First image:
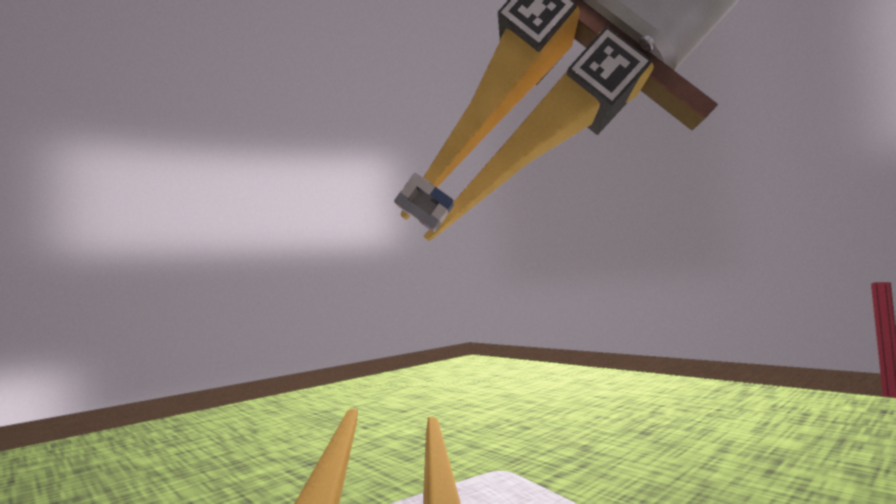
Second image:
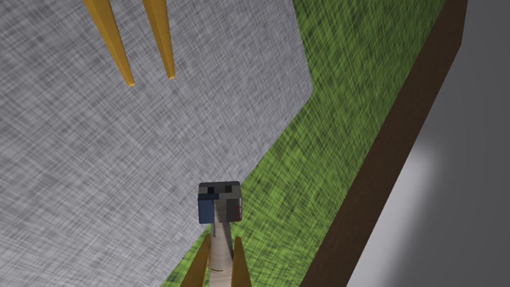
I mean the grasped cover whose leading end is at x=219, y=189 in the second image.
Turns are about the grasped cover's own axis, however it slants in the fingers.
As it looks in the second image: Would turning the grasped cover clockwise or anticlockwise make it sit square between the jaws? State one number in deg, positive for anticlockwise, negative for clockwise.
-7.0
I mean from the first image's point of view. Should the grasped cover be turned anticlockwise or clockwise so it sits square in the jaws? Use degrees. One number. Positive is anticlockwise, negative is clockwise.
-7.0
